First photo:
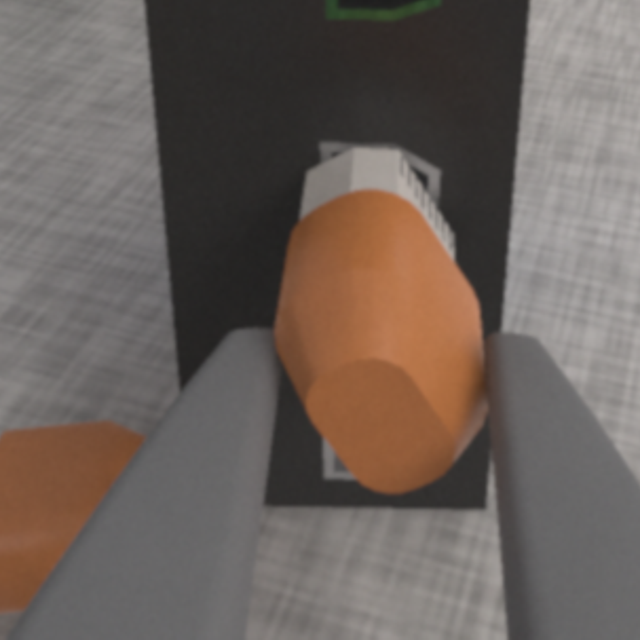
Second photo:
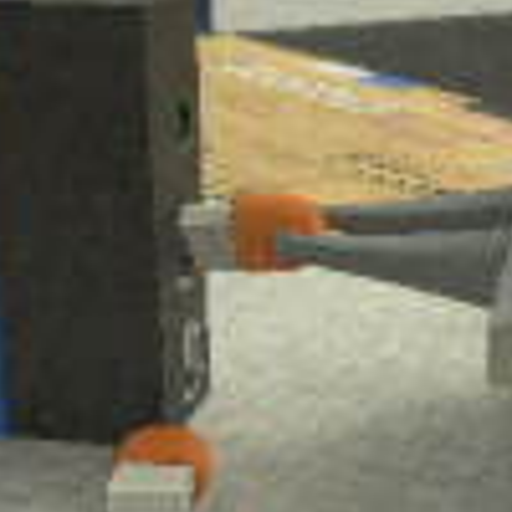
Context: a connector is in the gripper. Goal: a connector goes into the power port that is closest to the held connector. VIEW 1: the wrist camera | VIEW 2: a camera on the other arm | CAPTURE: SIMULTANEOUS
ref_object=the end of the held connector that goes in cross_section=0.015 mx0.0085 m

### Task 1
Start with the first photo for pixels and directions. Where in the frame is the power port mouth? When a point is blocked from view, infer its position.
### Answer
(379, 219)

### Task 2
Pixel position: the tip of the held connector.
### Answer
(386, 210)

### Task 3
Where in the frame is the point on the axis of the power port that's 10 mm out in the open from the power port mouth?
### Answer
(377, 290)

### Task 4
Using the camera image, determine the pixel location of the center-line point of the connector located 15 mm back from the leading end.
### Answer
(384, 307)

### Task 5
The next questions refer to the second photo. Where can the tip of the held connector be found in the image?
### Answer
(192, 234)

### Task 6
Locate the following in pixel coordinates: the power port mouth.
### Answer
(187, 243)

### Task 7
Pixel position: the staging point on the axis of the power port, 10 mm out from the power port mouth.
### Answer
(231, 246)

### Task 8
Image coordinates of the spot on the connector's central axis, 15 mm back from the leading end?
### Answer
(257, 232)

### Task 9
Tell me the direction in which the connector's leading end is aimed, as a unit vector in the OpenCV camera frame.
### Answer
[-0.98, 0.01, 0.18]

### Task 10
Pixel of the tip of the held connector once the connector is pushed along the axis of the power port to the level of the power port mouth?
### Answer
(188, 234)

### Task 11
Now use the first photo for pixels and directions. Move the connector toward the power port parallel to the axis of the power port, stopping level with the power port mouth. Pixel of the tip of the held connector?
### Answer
(386, 205)

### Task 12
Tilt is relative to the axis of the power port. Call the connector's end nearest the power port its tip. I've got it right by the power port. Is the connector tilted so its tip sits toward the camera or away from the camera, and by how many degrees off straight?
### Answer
Tip away from the camera, 6°

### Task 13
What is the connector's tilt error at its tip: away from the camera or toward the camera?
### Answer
The tip is off by 6° away from the camera.

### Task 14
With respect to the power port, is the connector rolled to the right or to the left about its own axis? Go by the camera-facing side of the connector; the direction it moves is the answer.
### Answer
Left

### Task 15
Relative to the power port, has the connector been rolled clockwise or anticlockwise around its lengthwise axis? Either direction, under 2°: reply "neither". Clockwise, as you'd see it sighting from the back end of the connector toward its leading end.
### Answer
Anticlockwise

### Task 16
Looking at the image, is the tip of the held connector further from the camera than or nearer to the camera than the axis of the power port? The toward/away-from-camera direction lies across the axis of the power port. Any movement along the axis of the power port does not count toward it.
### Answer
Nearer

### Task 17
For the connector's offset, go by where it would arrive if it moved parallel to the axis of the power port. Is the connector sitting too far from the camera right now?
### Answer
No

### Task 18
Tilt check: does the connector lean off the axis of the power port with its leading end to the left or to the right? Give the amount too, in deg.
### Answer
0°

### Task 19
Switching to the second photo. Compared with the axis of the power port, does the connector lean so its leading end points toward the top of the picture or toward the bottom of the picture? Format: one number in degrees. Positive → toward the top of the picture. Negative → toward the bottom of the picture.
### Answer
-5

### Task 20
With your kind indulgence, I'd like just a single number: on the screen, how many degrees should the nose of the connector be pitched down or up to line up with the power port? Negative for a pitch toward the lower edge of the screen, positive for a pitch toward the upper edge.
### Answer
+5°
